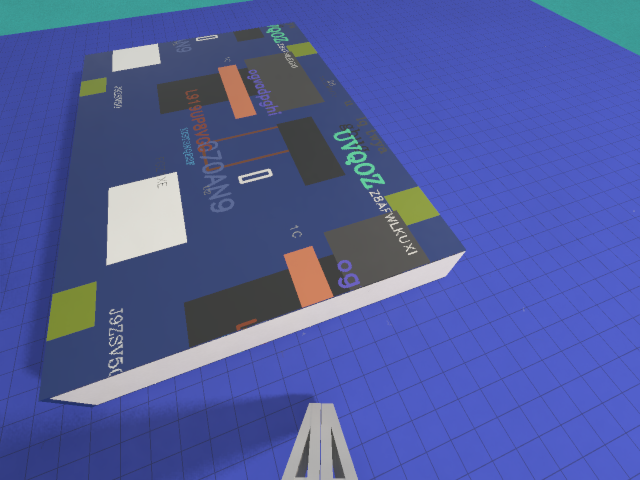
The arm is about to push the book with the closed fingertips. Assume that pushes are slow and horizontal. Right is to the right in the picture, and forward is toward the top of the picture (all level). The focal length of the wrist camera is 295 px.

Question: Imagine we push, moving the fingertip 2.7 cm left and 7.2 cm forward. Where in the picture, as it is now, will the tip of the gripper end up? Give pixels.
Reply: (257, 222)

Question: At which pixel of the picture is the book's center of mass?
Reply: (229, 144)

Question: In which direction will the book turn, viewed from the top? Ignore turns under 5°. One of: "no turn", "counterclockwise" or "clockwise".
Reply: no turn

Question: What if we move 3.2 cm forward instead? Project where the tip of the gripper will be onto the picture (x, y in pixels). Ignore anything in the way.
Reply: (320, 310)
